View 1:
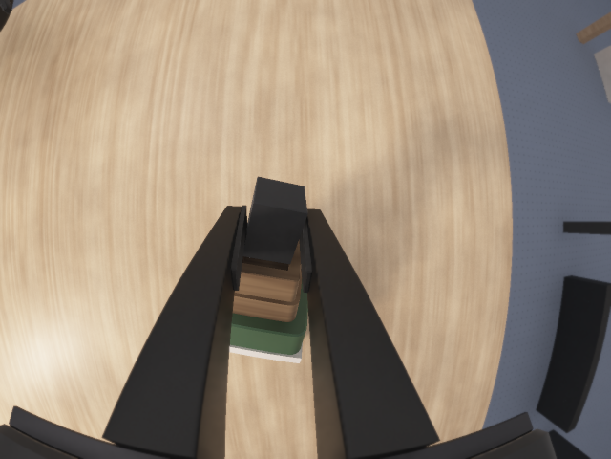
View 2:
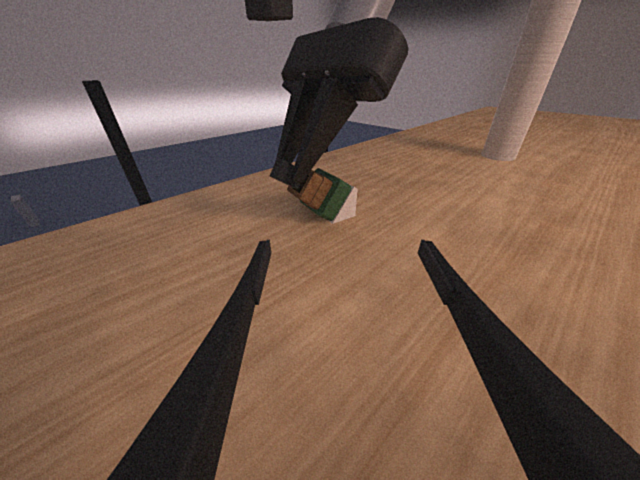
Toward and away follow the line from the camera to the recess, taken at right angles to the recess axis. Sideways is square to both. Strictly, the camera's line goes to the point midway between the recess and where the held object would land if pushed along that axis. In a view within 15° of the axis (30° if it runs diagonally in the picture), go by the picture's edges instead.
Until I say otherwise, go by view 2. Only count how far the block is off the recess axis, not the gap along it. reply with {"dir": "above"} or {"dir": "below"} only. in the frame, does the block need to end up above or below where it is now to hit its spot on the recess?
{"dir": "below"}
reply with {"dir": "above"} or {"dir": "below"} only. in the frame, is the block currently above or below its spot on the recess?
{"dir": "above"}
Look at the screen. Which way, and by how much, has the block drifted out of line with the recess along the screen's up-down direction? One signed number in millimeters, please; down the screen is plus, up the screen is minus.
-1.2 mm
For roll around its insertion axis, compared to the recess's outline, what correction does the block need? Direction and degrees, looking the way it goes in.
Clockwise 7°
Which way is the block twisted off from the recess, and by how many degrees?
Counterclockwise, 7°
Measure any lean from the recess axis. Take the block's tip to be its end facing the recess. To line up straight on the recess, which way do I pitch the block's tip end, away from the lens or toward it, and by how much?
Away from the lens, 7°
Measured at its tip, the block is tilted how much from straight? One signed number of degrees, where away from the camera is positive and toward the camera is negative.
-7°
